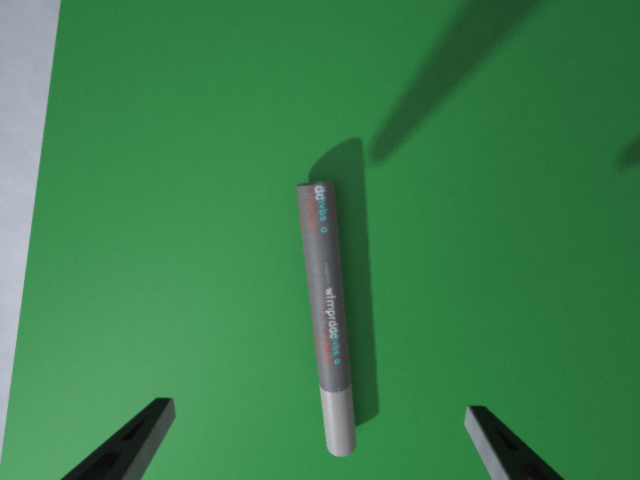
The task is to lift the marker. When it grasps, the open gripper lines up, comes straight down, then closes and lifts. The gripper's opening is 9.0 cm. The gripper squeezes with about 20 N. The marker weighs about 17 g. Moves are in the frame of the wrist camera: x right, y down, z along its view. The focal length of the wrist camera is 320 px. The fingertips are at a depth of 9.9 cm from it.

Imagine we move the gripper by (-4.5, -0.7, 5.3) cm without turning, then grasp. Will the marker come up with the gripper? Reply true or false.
false
